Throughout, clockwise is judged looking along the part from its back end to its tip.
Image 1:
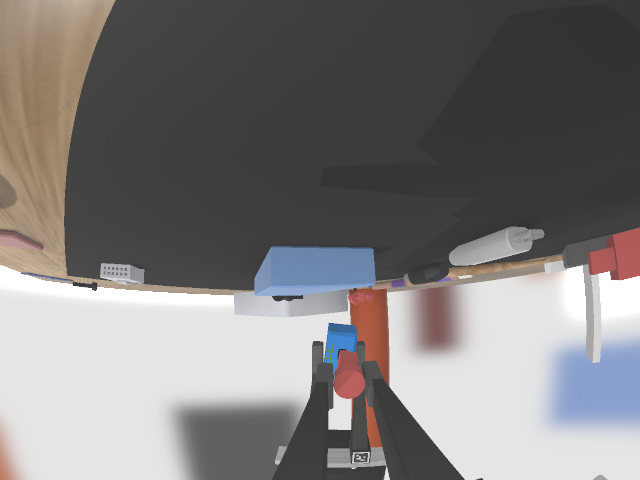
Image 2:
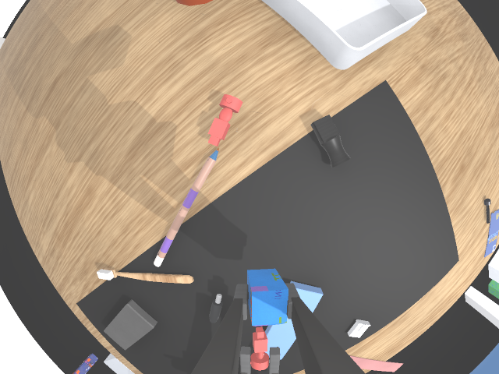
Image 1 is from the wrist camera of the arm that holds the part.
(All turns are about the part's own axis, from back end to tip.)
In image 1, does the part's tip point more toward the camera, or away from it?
Away

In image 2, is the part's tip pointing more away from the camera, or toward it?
Toward

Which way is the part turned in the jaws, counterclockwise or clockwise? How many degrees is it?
Clockwise, 11.7 degrees
